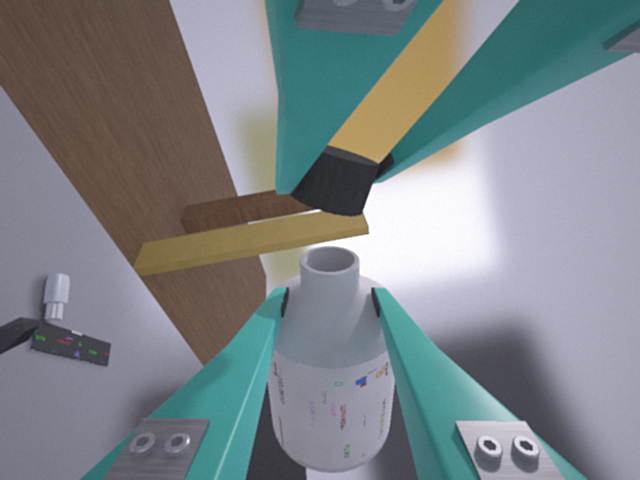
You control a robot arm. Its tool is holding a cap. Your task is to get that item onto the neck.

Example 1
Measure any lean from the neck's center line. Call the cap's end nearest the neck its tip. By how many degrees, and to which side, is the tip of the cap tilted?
16.8° to the left
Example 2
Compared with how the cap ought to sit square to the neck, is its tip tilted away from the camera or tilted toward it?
Toward it
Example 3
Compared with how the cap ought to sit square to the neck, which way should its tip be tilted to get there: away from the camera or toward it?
Away from the camera
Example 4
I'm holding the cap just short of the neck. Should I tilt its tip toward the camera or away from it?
Away from the camera.
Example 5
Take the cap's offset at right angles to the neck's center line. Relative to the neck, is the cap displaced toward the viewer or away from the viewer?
Away from the viewer
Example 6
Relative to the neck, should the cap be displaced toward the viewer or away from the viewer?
Toward the viewer
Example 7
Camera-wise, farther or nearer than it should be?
Farther
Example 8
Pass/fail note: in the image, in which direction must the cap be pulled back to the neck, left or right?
Right
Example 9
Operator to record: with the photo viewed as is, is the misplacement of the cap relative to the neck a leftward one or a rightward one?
Leftward
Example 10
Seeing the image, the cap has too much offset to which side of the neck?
The left
